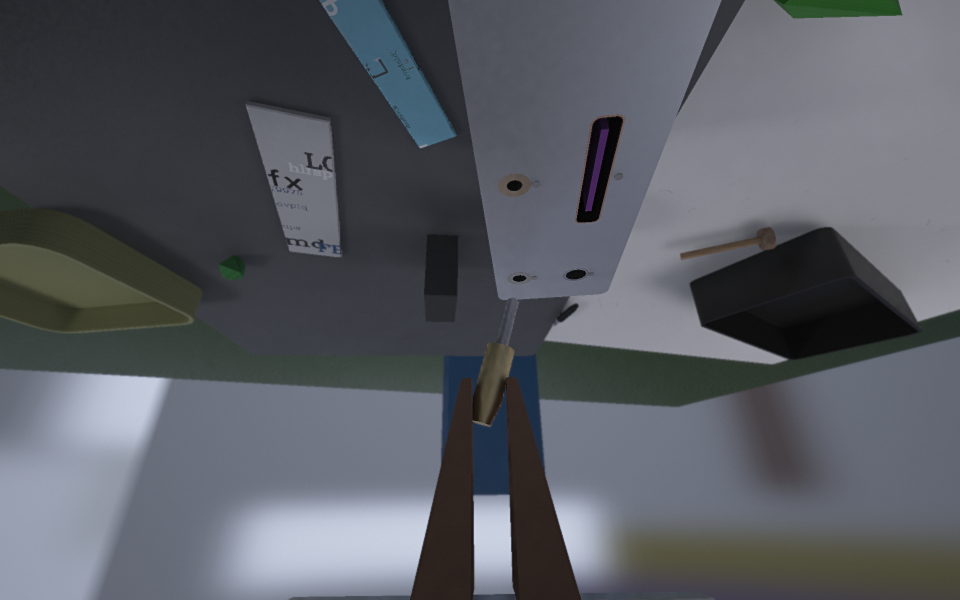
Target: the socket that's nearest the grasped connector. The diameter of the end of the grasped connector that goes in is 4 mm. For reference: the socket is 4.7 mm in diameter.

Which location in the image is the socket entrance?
[519, 278]
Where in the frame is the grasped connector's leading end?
[513, 299]
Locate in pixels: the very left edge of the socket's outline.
[512, 278]
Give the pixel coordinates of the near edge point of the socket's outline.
[519, 275]
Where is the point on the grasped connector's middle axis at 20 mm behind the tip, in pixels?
[499, 353]
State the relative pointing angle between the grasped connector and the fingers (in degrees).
16
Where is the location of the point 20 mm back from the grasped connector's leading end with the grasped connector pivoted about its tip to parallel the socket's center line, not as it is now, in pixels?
[516, 355]
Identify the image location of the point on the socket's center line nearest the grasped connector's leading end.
[520, 296]
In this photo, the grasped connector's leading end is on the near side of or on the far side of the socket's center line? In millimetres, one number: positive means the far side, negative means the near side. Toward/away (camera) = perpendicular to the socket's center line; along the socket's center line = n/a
2
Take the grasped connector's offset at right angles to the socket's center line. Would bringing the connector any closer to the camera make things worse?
No
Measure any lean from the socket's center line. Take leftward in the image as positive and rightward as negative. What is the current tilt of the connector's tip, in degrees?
-16°
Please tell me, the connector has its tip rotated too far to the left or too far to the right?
Too far to the right.
